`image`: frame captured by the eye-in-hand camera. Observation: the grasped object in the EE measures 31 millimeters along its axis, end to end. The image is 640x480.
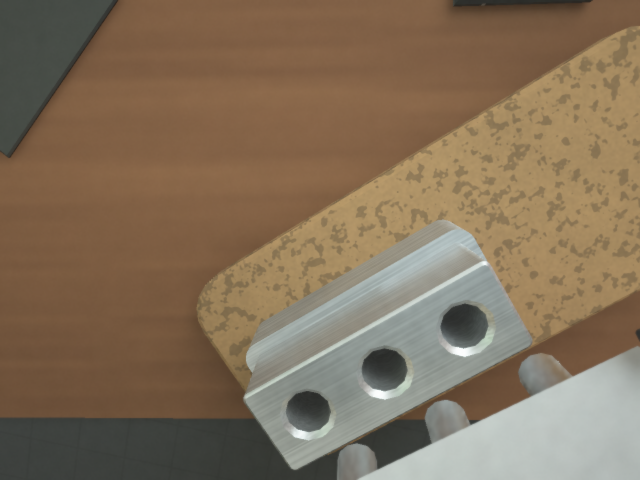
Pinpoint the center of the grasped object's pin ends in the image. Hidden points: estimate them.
(445, 418)
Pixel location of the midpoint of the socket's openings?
(384, 372)
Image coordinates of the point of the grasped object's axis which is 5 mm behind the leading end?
(455, 445)
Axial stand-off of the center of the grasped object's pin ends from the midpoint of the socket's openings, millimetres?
7 mm
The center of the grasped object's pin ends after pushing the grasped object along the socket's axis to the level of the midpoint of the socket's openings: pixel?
(432, 389)
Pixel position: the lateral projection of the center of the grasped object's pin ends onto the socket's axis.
(391, 399)
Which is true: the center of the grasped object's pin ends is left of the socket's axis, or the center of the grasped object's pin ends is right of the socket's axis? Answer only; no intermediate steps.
Right
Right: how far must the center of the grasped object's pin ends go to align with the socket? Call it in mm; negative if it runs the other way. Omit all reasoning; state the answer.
-5
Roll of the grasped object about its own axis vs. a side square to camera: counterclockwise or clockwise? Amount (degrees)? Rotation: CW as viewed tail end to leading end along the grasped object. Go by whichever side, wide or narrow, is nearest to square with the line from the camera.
Counterclockwise, 10°
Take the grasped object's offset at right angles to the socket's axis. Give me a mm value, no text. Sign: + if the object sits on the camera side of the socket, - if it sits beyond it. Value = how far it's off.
-4
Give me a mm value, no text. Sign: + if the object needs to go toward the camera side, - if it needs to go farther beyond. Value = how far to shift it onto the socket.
4
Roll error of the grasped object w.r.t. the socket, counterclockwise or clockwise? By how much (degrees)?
Clockwise, 1°
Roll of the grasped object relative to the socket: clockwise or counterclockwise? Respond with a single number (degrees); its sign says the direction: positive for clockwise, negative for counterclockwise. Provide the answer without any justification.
1
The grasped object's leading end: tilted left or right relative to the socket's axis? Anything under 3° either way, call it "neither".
neither
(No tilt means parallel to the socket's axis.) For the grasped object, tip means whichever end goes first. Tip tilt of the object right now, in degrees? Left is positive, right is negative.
-2°
